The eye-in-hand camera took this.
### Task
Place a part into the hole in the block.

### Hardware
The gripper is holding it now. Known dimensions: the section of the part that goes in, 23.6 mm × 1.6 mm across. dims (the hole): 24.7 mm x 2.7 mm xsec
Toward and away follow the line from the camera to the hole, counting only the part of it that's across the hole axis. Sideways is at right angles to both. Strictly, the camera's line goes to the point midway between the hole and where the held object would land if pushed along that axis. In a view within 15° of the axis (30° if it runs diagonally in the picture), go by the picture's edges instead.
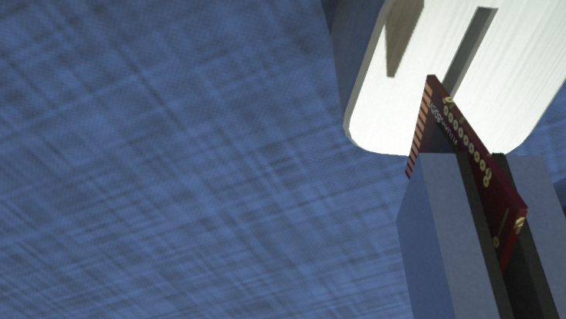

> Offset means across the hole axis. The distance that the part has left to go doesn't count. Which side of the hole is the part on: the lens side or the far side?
the far side

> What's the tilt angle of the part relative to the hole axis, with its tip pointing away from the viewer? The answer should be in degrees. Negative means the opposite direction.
6

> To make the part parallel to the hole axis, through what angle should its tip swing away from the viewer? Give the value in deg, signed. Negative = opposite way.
-6

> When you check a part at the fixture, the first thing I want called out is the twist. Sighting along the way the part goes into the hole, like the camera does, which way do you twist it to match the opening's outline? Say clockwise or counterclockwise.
clockwise

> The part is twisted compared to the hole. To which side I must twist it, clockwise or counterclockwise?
Clockwise
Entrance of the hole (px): (461, 62)
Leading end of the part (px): (418, 125)
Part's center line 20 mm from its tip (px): (456, 187)
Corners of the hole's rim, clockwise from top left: (479, 9), (493, 10), (445, 108), (433, 107)
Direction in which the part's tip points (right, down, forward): [-0.13, -0.65, 0.75]
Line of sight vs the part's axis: 41°
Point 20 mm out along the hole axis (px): (483, 133)
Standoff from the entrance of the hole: 8.7 mm
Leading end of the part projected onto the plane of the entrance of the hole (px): (412, 96)
